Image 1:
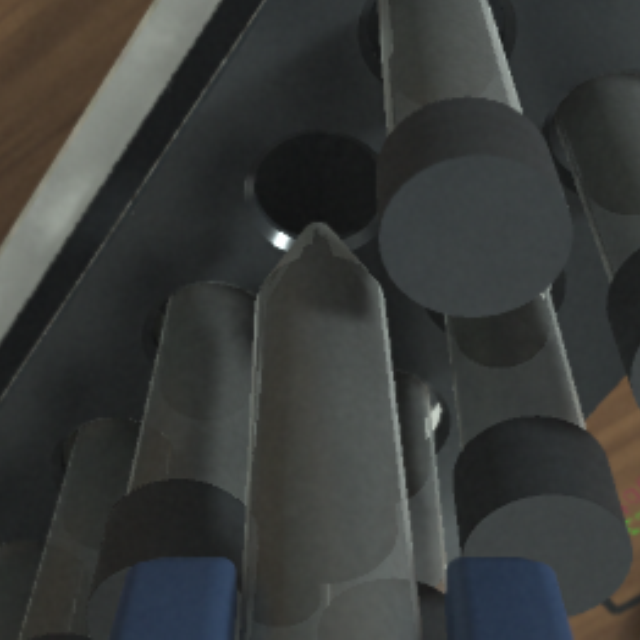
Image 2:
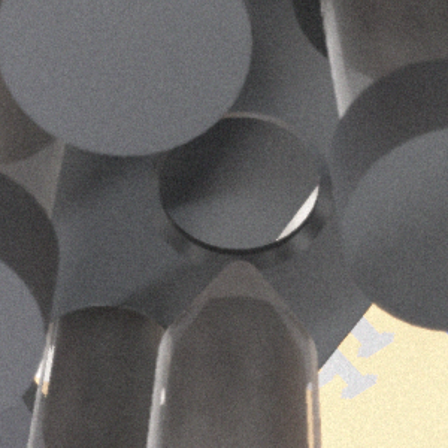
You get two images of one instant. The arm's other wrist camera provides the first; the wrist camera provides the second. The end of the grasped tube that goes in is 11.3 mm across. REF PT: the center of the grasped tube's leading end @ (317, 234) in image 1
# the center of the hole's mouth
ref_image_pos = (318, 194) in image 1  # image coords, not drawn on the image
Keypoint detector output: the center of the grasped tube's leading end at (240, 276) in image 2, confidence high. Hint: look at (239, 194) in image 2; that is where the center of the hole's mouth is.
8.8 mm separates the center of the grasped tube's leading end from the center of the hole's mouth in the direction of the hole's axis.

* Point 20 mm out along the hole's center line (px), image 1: (314, 330)
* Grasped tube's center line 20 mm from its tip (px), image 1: (323, 395)
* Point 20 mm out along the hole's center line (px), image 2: (245, 356)
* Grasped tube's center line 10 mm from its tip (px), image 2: (237, 362)
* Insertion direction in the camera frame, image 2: [0.00, -0.34, 0.94]
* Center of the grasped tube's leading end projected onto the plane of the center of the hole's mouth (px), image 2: (238, 210)
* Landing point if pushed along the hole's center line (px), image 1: (319, 181)
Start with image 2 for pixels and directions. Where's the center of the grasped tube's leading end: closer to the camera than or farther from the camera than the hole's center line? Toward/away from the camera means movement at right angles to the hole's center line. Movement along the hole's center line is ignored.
Farther
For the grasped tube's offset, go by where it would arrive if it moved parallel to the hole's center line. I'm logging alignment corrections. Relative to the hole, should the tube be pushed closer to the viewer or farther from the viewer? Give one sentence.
It should be pushed closer to the viewer.
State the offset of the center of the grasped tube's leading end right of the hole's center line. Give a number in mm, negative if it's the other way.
-0.1
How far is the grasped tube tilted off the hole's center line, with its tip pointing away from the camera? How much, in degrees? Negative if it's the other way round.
+1.0
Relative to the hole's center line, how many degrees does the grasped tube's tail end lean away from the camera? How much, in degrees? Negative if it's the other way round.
-1.0
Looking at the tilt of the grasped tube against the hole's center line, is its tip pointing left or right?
Right
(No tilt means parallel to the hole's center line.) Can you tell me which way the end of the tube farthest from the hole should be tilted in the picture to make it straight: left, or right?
Right
